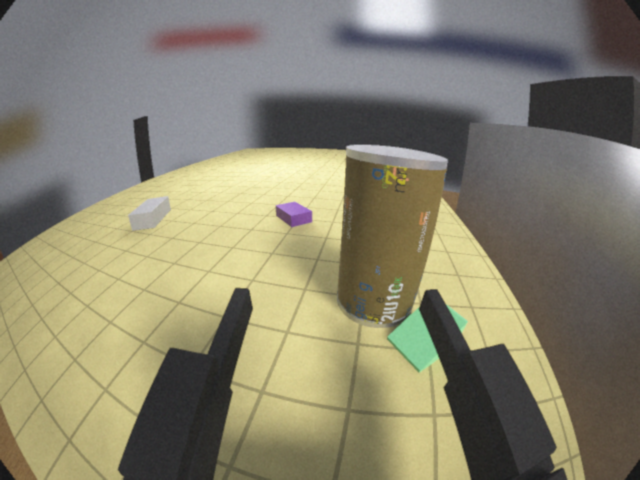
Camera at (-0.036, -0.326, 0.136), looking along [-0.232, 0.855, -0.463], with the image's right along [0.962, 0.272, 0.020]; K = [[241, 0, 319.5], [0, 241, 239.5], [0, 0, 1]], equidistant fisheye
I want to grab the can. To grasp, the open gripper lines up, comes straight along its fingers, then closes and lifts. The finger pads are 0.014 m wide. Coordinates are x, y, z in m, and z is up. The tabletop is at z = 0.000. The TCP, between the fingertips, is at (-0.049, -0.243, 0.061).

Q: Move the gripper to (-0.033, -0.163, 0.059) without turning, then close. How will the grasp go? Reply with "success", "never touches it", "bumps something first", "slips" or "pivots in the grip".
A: success
